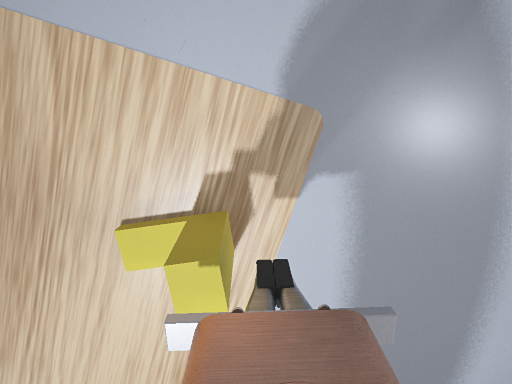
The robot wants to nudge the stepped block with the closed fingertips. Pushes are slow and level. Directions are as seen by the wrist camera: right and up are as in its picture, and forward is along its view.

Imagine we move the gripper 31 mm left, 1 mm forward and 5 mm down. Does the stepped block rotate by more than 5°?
No.

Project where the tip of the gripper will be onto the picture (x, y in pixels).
(216, 277)

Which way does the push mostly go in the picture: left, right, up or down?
left

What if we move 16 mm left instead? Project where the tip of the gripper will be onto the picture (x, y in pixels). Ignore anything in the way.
(243, 268)

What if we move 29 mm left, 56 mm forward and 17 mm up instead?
(228, 226)

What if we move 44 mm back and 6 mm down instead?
(277, 309)

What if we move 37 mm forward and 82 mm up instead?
(269, 132)
